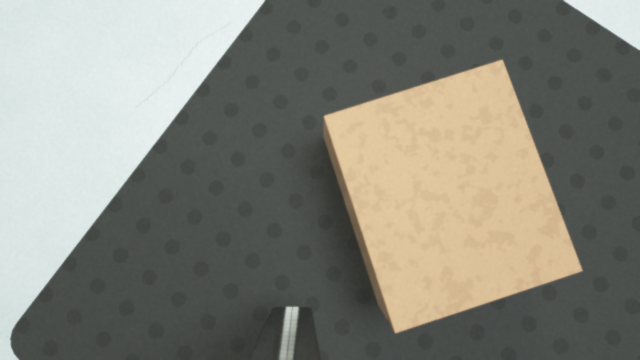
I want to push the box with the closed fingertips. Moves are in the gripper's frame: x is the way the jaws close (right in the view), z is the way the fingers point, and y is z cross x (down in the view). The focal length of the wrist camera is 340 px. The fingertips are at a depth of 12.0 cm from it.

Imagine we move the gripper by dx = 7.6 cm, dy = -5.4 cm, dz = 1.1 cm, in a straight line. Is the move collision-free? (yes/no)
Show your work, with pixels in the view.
Path of the gripper's tip: [292, 310] to [523, 153]
Height above the table: 1.7 cm to 3.1 cm
After 2.5 cm, a finger hits the box at [378, 279].
Answer: no
